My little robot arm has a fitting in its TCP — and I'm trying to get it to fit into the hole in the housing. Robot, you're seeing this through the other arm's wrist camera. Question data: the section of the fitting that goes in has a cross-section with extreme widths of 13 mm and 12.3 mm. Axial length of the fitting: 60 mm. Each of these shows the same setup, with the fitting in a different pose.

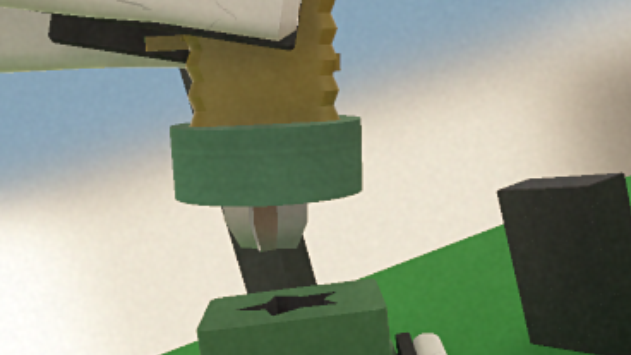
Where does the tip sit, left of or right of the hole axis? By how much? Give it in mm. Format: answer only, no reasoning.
2 mm left
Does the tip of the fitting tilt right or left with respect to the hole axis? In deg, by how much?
4.7° left
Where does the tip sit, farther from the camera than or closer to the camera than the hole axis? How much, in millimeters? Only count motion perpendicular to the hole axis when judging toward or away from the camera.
3 mm farther
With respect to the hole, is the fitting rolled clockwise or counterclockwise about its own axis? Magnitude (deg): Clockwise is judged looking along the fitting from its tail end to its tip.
0.0°
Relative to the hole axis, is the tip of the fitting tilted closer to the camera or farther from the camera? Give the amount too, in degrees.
3.1° farther
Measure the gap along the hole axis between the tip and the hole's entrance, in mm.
8

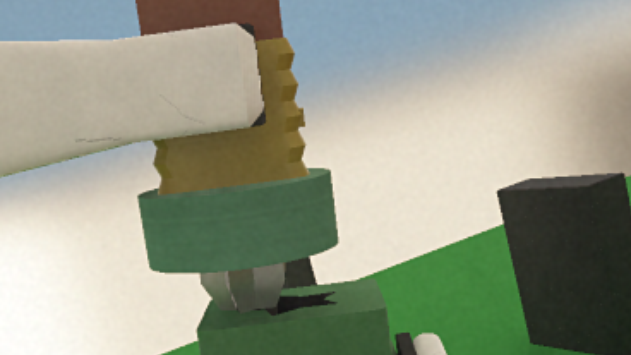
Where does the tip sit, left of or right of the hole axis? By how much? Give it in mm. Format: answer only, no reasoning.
6 mm left
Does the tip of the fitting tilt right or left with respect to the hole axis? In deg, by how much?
0.2° left
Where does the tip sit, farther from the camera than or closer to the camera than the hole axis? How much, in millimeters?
2 mm closer
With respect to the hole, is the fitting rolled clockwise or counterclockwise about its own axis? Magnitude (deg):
0.0°
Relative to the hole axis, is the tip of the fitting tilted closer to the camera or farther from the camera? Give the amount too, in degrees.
1.4° farther
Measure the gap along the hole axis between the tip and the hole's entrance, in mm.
1

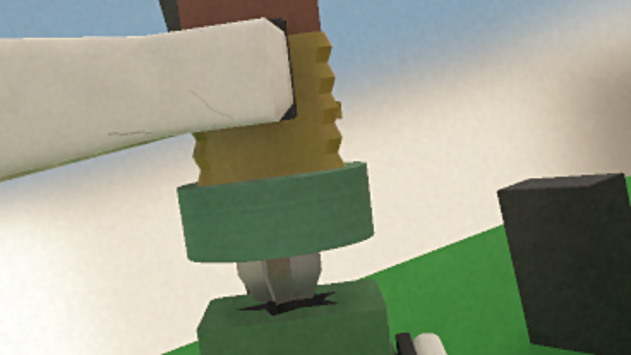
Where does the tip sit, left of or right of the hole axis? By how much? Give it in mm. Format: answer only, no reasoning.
1 mm left
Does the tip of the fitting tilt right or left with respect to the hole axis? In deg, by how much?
0.0°
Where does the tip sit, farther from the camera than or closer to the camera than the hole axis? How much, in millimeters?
0 mm
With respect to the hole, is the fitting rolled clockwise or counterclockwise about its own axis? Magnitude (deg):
0.0°
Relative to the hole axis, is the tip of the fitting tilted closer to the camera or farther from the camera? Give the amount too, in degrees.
0.1° farther
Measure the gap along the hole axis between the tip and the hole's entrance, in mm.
1

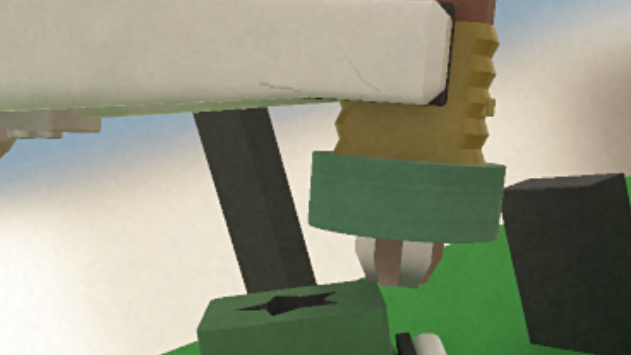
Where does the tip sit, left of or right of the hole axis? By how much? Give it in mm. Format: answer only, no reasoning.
16 mm right
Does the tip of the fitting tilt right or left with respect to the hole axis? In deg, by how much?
11.2° left
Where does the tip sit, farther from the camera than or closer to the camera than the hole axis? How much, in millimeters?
0 mm
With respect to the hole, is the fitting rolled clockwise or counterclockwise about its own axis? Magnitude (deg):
19.4° clockwise
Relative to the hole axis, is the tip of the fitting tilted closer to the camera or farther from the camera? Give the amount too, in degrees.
0.3° closer
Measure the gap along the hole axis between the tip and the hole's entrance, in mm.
1

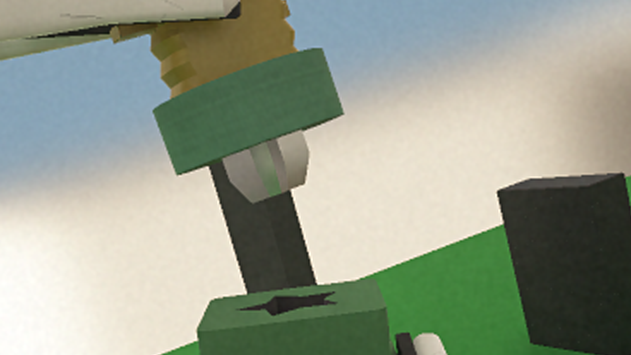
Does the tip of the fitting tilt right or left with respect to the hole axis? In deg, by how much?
12.2° right
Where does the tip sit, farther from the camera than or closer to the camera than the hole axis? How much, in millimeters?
12 mm farther
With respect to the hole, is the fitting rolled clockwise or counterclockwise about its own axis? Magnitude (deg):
28.7° counterclockwise
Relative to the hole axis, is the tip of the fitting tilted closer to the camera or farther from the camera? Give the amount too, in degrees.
3.2° closer
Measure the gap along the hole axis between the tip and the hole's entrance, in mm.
15

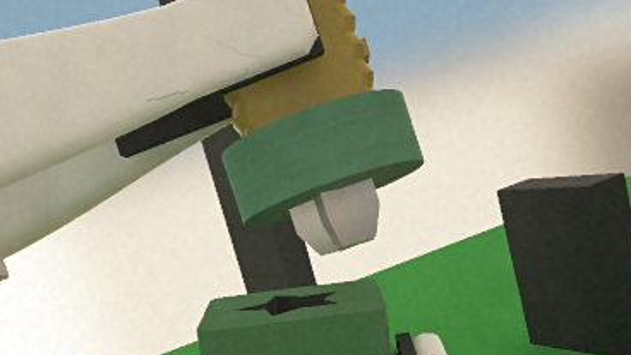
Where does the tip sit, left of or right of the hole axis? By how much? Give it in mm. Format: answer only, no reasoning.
10 mm right
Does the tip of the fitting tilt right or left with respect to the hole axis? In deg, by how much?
11.4° right
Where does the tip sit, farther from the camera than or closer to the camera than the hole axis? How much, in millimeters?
1 mm closer
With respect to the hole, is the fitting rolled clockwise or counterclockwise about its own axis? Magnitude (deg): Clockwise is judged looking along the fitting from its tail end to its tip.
1.8° counterclockwise
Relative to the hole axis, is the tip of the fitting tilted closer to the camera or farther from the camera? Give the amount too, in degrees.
12.2° closer
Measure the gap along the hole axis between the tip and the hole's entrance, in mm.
7

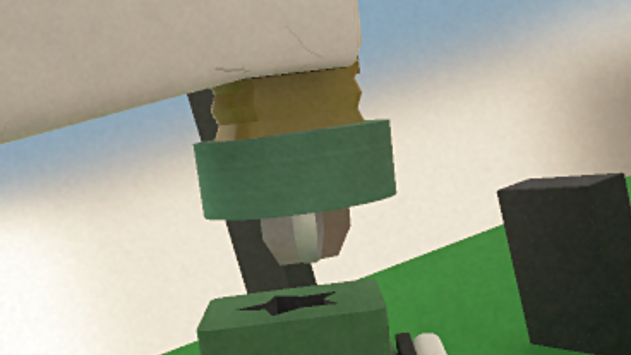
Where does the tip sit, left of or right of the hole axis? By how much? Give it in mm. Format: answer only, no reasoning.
3 mm right
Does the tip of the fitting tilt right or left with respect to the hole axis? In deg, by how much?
0.3° left
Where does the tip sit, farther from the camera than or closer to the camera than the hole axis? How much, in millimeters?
3 mm closer
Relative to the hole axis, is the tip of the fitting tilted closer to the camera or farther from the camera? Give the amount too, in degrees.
0.3° farther
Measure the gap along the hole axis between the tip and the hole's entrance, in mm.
7
